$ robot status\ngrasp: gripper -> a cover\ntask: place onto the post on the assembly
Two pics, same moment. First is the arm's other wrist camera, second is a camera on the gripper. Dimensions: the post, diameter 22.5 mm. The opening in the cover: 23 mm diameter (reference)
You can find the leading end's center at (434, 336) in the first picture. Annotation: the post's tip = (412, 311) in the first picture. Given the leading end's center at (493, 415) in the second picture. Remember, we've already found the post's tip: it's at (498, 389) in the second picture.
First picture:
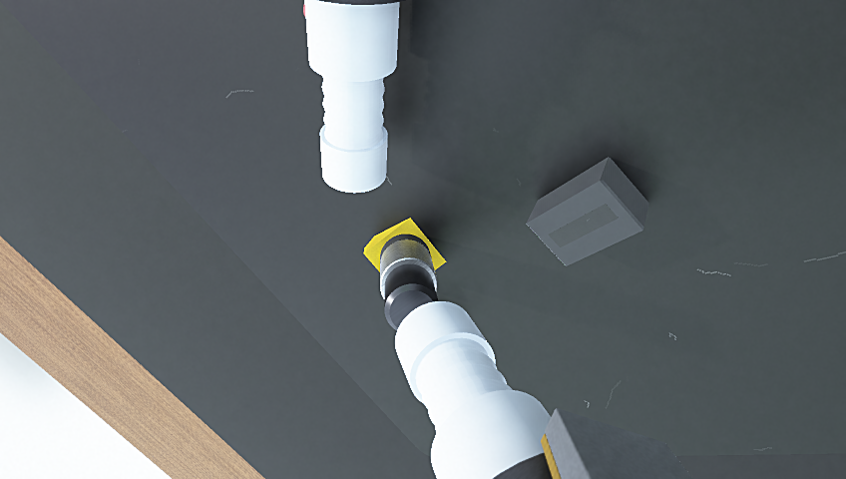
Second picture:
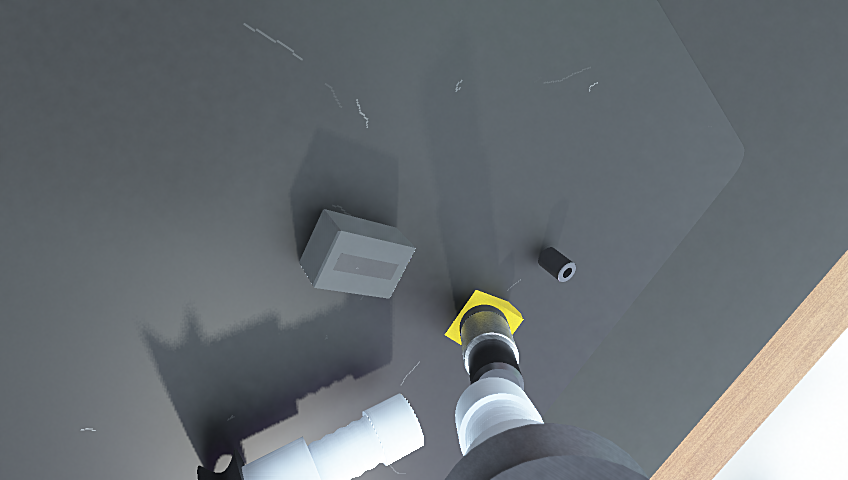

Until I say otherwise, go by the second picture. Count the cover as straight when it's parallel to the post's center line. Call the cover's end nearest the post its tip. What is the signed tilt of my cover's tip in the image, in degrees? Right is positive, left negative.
-4°
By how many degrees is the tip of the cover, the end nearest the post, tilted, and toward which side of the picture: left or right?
4° to the left
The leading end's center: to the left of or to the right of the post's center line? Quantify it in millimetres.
Left, 3.9 mm
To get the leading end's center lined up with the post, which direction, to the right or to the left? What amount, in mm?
Right, 3.9 mm
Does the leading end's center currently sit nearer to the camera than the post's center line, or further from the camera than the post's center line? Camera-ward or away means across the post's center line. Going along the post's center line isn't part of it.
Nearer
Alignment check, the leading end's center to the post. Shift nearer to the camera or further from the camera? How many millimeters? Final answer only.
Further, 5.7 mm
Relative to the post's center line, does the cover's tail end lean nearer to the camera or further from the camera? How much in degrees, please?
Nearer, 12 deg
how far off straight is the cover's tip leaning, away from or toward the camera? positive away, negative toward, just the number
+12°
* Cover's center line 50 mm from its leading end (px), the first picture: (488, 437)
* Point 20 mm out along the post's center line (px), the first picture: (415, 334)
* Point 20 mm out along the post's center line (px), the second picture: (504, 414)
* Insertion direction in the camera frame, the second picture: [0.02, -0.21, 0.98]
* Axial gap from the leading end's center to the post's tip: 28.8 mm
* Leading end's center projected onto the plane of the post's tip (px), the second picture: (486, 378)
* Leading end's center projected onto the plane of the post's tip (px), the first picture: (427, 303)
